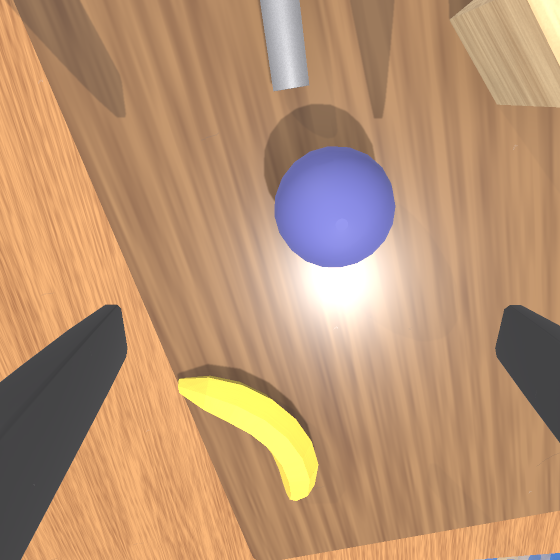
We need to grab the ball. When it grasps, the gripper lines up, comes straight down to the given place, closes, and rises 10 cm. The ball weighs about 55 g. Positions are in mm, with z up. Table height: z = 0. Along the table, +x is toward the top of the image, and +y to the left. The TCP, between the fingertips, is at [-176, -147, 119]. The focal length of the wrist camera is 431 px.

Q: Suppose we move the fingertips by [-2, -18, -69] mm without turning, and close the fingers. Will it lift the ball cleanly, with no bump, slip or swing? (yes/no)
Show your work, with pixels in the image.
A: Open fingertips: [218, 252] and [464, 253]
Their height above the table: 50 mm
Way in: clear.
The fingers overlap it by 5 mm from their tips.
They meet a corner or a slope.
That's too steep for friction to hold.
Answer: no
